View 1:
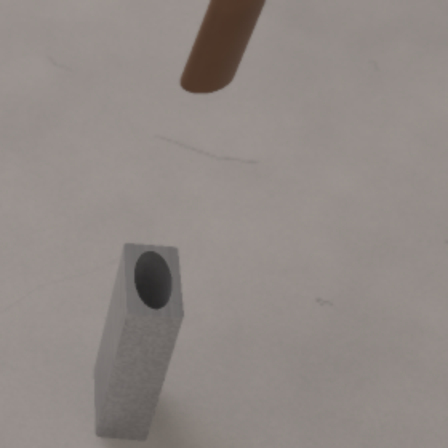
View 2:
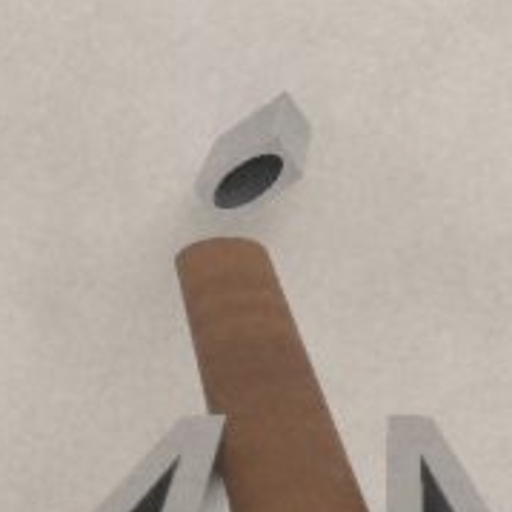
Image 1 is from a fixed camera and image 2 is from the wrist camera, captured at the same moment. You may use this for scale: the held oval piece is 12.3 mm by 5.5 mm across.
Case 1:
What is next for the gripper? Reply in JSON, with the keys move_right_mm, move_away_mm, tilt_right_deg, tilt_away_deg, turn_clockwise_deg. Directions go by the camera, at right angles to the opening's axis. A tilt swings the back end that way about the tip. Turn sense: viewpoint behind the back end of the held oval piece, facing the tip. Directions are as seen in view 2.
{"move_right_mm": 0.0, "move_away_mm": 0.0, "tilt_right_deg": -12, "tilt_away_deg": 2, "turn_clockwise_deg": -35}
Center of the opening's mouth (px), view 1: (153,279)
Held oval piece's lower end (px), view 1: (207,77)
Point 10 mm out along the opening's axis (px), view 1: (166,231)
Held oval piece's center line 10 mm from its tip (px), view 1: (235,7)
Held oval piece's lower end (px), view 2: (221,257)
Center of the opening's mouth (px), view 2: (248,181)
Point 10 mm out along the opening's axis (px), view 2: (241,199)
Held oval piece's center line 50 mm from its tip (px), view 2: (272,425)
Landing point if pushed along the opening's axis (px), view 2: (247,181)
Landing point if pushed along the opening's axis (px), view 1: (153,279)
